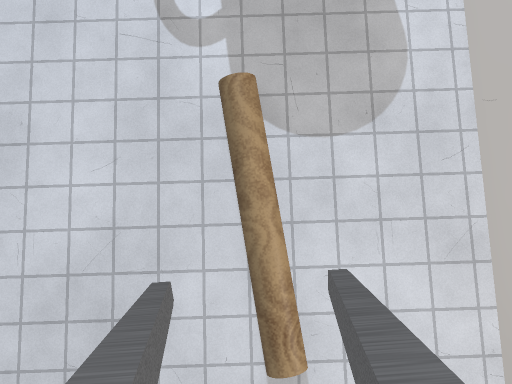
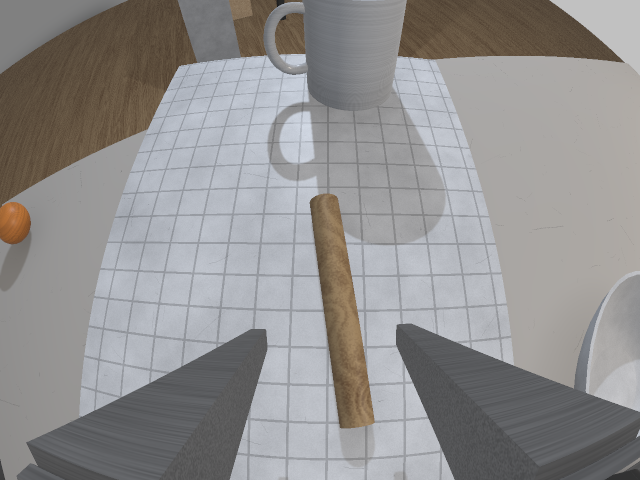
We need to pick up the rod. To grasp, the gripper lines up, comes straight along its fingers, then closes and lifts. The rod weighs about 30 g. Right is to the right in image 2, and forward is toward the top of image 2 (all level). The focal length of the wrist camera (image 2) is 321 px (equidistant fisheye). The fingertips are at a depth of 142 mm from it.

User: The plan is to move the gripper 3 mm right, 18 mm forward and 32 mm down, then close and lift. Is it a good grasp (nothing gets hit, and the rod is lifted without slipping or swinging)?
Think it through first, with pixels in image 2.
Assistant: Open fingertips: (283, 315) and (387, 311)
Their height above the table: 26 mm
Way in: clear.
Between the pads: nothing. They close 3 mm short of it.
Answer: No
